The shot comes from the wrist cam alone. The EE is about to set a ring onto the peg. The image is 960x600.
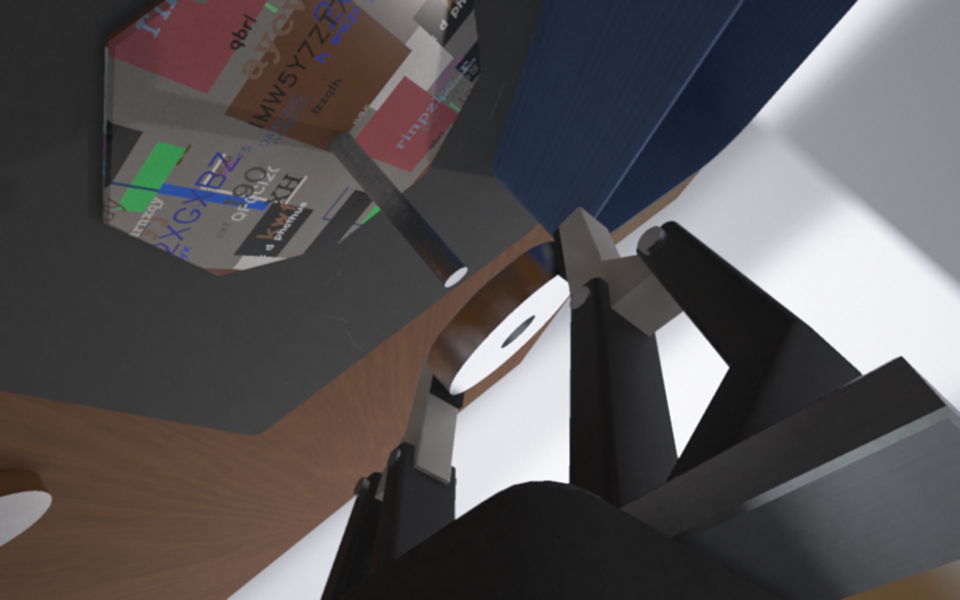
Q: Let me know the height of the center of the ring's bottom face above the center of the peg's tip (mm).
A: 12.1 mm
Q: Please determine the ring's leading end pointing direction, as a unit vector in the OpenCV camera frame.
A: [-0.67, -0.70, 0.26]
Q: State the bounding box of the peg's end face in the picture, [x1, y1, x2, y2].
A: [445, 267, 467, 286]
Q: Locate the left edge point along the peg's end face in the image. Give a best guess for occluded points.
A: (445, 286)
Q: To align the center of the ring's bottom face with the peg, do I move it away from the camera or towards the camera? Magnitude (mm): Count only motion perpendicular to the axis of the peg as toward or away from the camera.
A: Towards, 0.9 mm
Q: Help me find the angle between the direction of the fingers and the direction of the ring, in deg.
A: 54°
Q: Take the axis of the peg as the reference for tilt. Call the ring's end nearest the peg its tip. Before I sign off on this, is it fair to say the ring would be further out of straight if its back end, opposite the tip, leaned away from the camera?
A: No
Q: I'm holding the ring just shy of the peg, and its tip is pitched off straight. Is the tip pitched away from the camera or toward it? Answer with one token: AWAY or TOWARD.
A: AWAY
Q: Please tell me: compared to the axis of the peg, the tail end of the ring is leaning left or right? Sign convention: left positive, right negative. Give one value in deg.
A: -3
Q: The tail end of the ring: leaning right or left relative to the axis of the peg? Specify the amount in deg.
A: Right, 3°
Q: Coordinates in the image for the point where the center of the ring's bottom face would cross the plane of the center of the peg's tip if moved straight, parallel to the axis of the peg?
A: (464, 272)
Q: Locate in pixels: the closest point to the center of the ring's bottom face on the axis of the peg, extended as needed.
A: (486, 313)
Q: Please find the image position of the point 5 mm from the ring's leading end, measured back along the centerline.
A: (508, 321)
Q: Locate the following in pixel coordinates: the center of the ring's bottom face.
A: (494, 307)
